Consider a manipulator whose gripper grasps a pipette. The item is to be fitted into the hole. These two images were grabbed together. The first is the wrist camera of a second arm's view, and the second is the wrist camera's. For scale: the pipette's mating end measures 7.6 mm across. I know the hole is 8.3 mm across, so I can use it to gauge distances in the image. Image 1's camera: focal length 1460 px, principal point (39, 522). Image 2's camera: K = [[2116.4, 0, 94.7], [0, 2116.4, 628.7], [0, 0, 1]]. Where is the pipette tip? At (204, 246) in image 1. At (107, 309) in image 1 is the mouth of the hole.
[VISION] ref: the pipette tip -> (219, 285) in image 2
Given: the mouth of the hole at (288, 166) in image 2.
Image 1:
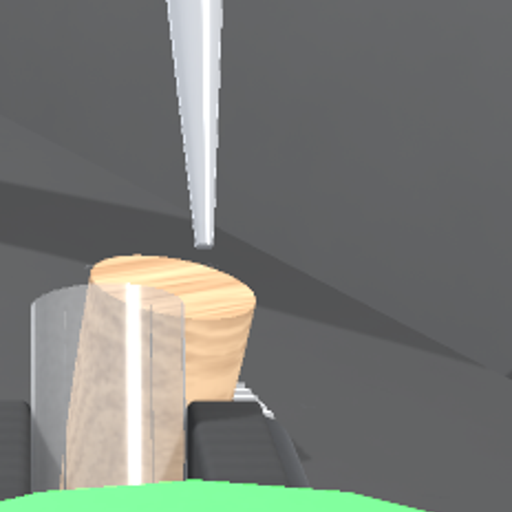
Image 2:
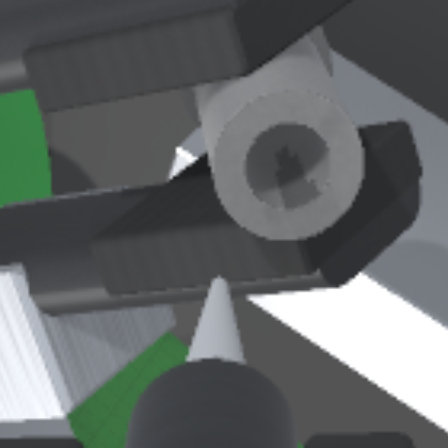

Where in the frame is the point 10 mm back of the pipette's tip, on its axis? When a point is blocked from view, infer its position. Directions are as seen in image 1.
(200, 136)

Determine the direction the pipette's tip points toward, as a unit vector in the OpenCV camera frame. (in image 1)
[0.03, 0.99, -0.11]

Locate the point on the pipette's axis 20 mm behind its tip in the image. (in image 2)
(216, 351)

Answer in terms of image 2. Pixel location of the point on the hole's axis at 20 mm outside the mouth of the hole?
(308, 223)

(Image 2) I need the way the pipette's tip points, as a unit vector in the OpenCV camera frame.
[0.07, -0.44, 0.90]

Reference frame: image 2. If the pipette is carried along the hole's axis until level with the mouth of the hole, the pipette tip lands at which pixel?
(217, 277)

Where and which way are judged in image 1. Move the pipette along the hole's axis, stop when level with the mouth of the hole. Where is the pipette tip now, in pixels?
(205, 273)

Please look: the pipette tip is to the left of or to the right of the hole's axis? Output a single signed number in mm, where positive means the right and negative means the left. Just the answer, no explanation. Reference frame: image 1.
+8.9

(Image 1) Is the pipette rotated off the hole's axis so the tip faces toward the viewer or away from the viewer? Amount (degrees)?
4 degrees away

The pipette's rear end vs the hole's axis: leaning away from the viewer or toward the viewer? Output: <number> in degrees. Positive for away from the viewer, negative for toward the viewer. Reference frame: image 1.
-4

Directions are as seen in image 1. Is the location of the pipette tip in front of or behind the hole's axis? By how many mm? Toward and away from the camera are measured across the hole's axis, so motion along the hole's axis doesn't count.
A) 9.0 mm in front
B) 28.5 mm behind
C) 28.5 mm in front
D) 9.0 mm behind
A

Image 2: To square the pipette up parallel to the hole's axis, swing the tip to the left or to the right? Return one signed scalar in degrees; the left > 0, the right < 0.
+4

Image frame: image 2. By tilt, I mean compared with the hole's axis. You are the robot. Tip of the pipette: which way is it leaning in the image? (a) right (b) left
a
